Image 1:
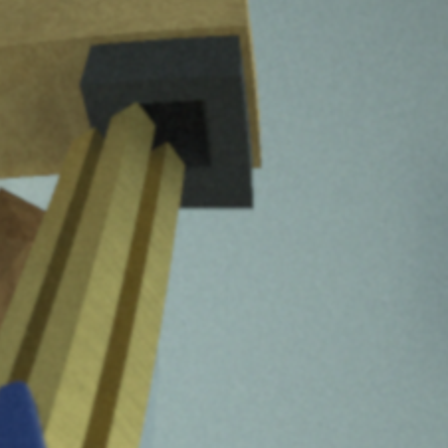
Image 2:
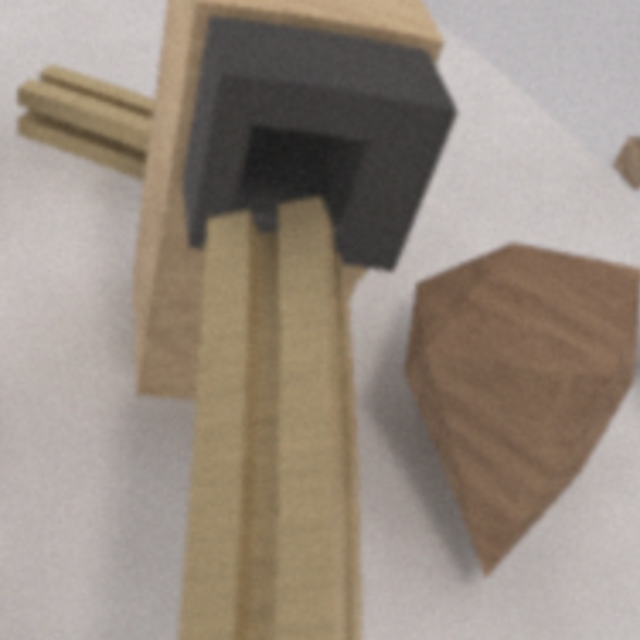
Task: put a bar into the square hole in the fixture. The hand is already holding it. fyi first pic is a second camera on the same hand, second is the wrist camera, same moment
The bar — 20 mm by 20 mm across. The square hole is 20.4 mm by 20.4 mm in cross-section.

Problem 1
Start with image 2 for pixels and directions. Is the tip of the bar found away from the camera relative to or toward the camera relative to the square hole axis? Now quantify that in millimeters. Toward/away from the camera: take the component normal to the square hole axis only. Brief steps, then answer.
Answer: Image 2: leading end at (280, 249), square hole at (300, 179)
Image 1: leading end at (128, 152), square hole at (167, 137)
Let g be the gap along the axis, d the offset away from image 2's camera, and s the offset to the right in image 2
s ≈ -6.1 mm
In image 2 it looks 12.1 mm out along the axis: 0.61 g + 0.79 d + 0.02 s = 12.1
In image 1 it looks -9.2 mm across the axis (right is positive): -0.83 d + 0.56 s = -9.2
Solving: g = 11.0 mm, d = 7.0 mm
=> away, 7.0 mm
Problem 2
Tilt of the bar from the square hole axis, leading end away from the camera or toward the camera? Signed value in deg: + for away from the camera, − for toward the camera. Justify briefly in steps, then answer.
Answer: If it were straight, the bar would be seen about 41° from end-on
It's seen about 39° from end-on
Its tail end leans 41 - 39 = 2° toward the camera, so its leading end points away from the camera
=> 2
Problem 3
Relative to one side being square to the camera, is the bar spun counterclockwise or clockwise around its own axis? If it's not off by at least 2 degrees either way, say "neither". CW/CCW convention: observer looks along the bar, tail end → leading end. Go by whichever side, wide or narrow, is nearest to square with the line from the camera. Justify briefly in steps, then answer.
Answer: Across its leading end, its midline runs from (226, 260) to (334, 240)
Square to the camera, that would run from (223, 249) to (336, 251)
So it's rolled about 15° counterclockwise
=> counterclockwise
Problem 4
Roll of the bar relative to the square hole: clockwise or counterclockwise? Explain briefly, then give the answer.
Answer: Across its leading end, its midline runs from (226, 260) to (334, 240)
Matched to the square hole, that would run from (224, 240) to (334, 260)
So it's rolled about 28° counterclockwise
=> counterclockwise
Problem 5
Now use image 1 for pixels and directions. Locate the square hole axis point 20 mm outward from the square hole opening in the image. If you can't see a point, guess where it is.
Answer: (162, 183)
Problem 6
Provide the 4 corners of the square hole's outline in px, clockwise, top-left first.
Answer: (121, 106), (202, 102), (211, 168), (135, 171)
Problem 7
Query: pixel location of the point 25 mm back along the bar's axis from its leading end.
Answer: (115, 205)
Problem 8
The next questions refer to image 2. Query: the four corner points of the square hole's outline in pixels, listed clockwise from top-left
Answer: (253, 127), (368, 143), (341, 227), (234, 214)
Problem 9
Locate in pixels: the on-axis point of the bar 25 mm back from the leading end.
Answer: (281, 345)
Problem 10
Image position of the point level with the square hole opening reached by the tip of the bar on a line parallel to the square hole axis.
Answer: (273, 212)
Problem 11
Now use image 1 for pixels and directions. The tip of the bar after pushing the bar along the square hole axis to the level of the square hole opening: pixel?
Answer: (132, 128)
